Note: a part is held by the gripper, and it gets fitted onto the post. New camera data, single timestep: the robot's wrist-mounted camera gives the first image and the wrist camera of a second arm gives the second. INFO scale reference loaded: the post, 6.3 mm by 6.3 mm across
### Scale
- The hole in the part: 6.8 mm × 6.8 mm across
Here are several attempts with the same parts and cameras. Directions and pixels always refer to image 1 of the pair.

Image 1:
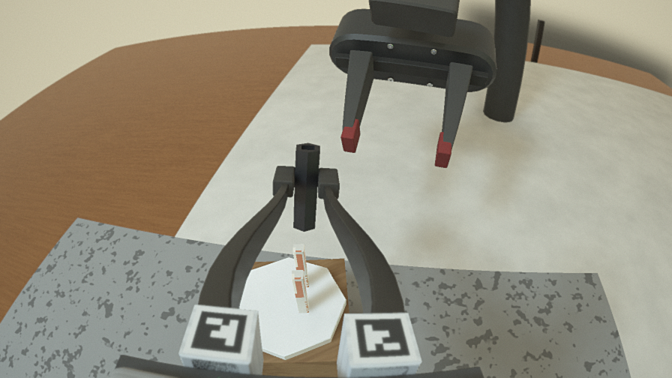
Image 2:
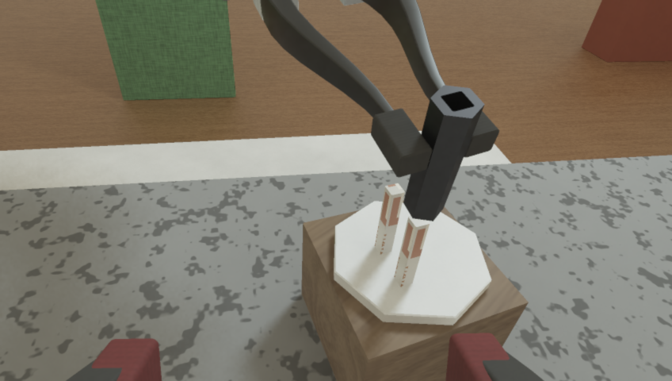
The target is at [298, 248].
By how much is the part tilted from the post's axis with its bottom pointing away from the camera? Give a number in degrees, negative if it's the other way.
-10
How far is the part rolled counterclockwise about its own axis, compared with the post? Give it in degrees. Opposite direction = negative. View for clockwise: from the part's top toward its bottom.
0
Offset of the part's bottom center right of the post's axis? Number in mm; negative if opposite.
5.2
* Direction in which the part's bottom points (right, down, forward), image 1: [-0.08, 0.89, 0.45]

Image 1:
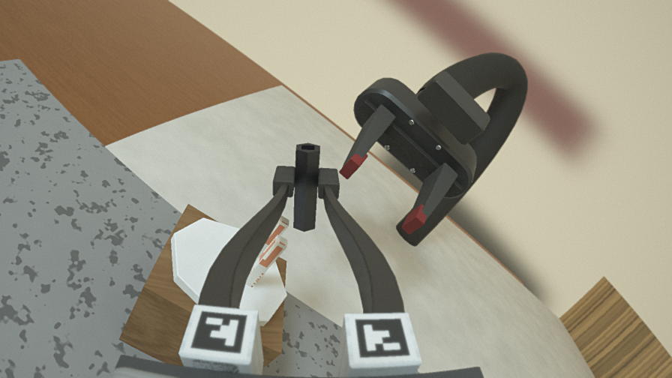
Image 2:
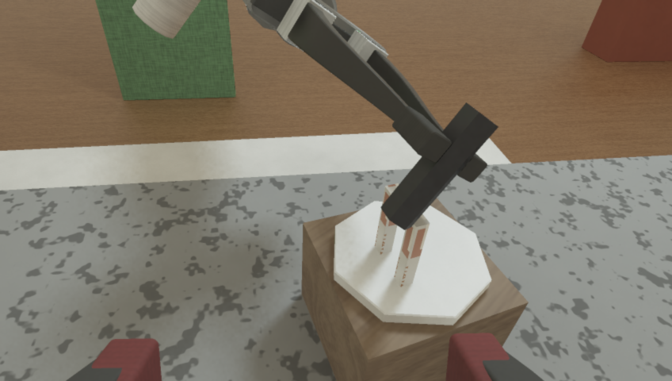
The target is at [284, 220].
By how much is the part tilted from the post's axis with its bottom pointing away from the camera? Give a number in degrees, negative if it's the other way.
12
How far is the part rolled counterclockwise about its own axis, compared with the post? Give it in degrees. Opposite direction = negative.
-1
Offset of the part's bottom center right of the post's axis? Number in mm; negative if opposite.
10.5
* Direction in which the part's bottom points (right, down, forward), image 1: [-0.08, 0.89, 0.45]

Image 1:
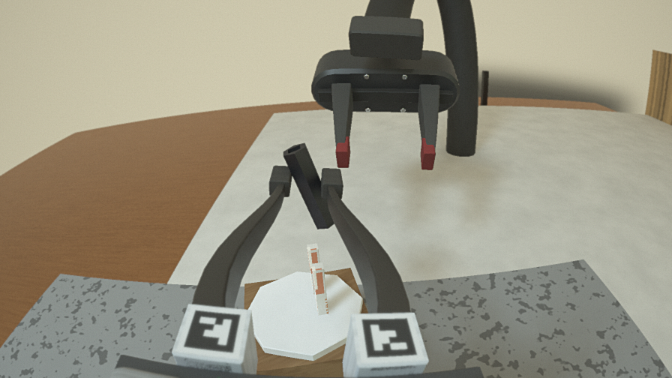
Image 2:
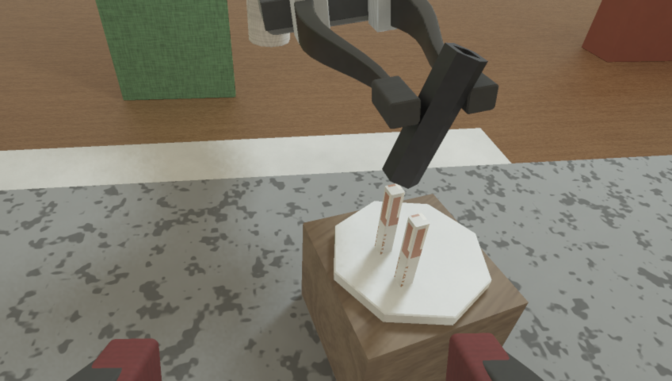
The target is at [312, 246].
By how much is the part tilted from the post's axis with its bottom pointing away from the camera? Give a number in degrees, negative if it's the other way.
0
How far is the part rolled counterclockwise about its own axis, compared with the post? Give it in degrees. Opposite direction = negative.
-3
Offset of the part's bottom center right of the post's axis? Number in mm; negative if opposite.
9.7
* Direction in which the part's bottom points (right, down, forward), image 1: [0.34, 0.83, 0.43]

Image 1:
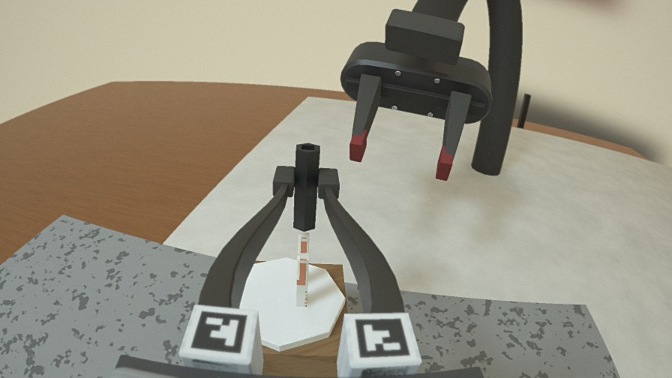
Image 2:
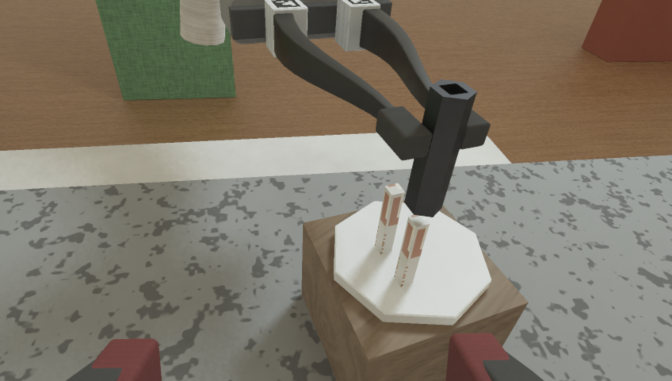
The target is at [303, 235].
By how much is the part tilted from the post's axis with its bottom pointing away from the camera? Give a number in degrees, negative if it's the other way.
0
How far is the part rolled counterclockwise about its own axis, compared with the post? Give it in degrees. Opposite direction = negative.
0
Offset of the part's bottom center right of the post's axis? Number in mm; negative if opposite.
0.0
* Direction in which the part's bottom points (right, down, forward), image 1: [-0.08, 0.89, 0.45]

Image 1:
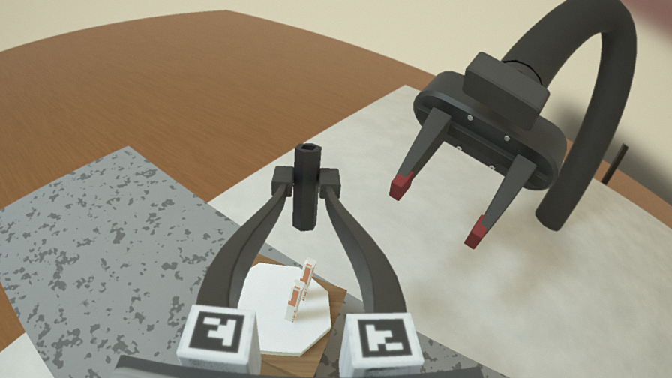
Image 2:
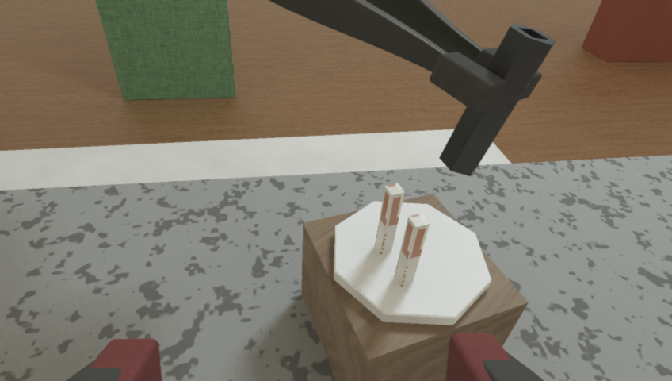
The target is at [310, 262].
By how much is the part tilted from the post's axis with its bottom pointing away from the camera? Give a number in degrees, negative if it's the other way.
-8
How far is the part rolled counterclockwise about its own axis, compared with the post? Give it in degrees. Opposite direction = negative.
4
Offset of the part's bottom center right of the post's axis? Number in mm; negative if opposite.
-8.7
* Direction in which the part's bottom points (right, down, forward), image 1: [-0.08, 0.89, 0.45]
